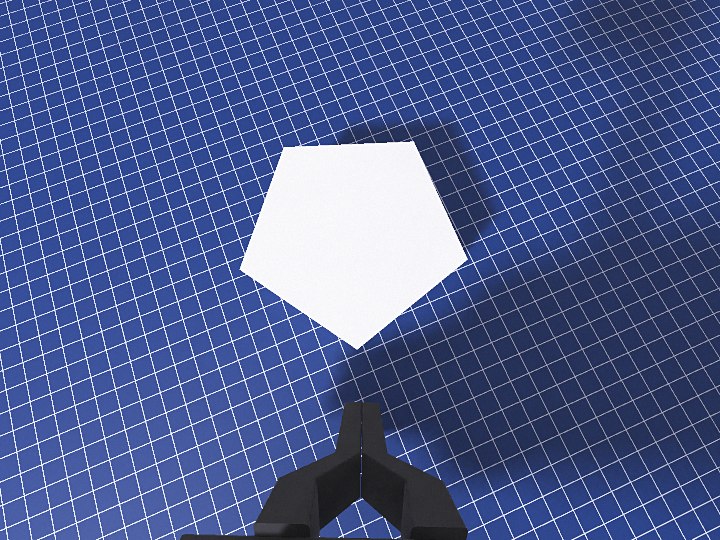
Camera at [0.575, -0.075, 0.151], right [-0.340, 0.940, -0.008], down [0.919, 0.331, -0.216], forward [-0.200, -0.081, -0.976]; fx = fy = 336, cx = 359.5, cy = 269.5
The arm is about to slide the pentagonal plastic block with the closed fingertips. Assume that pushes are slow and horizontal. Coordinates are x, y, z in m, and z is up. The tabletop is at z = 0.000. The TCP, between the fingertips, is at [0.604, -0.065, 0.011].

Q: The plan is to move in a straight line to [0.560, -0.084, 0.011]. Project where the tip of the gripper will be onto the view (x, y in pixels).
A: [355, 301]

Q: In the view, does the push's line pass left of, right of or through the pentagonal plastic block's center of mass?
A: Through it

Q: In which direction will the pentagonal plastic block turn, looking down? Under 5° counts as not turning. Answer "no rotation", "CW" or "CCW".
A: no rotation
